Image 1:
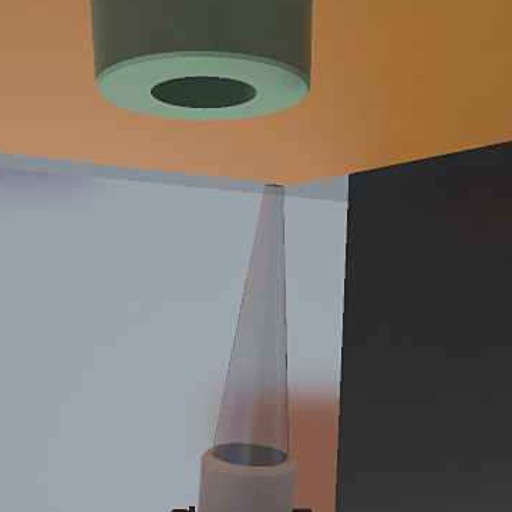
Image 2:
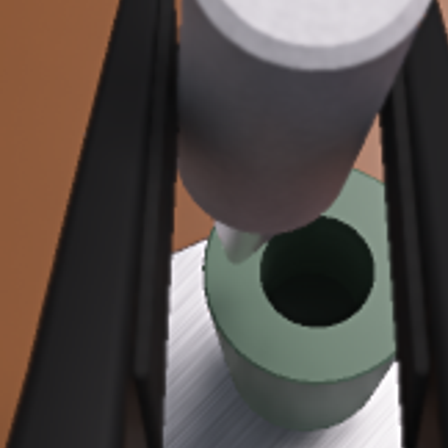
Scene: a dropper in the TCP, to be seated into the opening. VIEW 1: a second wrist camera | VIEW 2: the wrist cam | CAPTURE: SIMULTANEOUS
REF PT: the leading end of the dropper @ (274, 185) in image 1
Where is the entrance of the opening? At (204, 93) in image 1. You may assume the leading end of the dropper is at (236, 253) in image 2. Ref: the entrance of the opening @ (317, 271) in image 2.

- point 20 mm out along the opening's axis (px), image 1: (208, 263)
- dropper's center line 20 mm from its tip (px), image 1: (260, 341)
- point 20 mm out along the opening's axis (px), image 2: (322, 234)
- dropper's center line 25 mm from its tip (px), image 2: (252, 190)
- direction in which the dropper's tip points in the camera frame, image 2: [-0.09, 0.45, 0.89]
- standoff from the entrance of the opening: 10.5 mm
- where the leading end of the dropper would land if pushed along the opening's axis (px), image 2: (239, 271)
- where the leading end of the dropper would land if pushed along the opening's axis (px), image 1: (275, 93)

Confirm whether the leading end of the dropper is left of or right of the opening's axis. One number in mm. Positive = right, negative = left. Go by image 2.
-8.9

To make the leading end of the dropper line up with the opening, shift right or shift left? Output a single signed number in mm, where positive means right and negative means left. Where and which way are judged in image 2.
8.9

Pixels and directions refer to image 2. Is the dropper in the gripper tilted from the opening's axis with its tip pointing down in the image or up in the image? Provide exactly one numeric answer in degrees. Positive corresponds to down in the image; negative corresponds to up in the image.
2

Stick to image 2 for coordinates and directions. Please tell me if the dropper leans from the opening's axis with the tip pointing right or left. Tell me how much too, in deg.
5 degrees left
